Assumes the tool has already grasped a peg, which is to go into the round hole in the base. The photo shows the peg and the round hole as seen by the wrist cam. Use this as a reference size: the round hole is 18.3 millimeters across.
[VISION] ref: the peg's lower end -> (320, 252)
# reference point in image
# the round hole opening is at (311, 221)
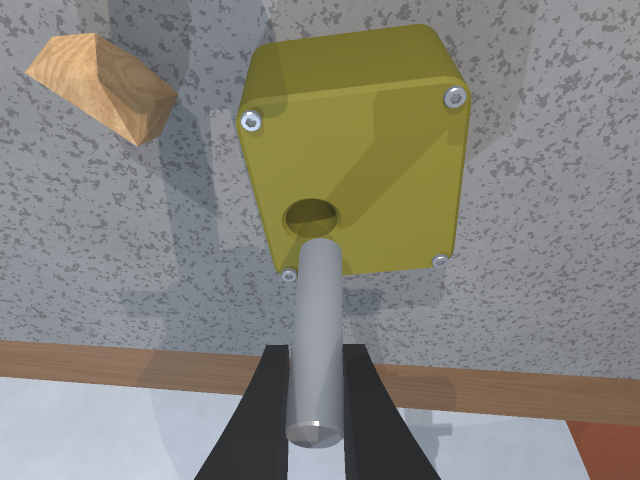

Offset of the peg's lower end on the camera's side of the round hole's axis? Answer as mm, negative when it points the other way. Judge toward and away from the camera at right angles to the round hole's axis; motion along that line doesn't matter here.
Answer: -4.9
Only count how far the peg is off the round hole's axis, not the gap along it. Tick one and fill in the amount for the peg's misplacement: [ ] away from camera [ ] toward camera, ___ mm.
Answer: Away from camera, 4.9 mm
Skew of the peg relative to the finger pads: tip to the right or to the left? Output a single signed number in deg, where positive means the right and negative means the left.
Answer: 2.4
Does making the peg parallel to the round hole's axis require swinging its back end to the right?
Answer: yes
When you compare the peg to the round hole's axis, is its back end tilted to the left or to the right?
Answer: left
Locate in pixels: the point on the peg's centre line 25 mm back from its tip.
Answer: (318, 310)
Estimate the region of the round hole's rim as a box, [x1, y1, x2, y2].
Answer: [285, 201, 337, 240]
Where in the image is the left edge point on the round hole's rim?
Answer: (285, 222)
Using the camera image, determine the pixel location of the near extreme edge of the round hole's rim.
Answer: (311, 201)
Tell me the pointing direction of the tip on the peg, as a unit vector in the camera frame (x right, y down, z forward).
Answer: [0.03, -0.68, 0.73]
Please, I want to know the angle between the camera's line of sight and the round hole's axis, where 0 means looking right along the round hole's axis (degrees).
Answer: 40.9
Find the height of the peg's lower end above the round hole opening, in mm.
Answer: 10.2
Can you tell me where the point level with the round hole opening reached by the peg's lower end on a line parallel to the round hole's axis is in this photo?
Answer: (320, 232)
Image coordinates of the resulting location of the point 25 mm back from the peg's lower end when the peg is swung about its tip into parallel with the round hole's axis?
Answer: (322, 310)
